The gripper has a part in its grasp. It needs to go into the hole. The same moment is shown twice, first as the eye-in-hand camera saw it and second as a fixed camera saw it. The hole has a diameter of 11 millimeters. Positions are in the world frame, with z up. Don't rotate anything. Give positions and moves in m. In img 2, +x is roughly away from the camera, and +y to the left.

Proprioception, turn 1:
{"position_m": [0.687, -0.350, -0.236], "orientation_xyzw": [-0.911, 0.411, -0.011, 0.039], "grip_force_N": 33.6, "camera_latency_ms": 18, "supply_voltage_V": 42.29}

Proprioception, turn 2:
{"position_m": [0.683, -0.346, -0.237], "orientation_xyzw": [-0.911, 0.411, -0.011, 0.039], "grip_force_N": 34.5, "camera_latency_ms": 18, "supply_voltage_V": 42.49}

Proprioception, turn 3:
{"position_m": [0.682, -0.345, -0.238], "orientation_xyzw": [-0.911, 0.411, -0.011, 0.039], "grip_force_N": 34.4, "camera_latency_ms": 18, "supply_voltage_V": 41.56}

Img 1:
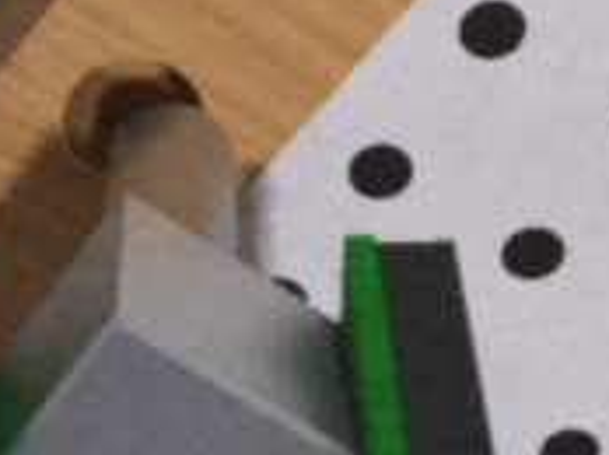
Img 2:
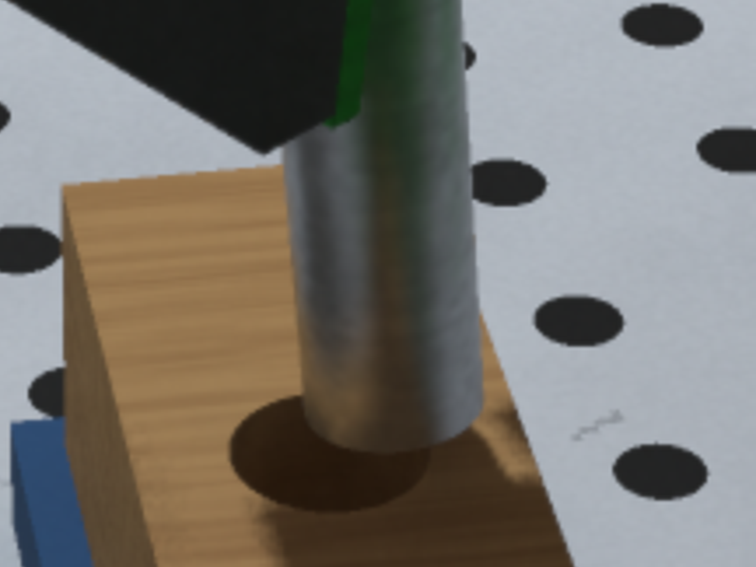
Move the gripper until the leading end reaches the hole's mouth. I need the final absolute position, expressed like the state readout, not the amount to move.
[0.682, -0.342, -0.241]
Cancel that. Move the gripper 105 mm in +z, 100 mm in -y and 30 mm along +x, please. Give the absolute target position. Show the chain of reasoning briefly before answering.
Now at [0.682, -0.345, -0.238]
Move by [0.030, -0.100, 0.105]
x: 0.682 + 0.030 = 0.712
y: -0.345 - 0.100 = -0.445
z: -0.238 + 0.105 = -0.133
So: [0.712, -0.445, -0.133]
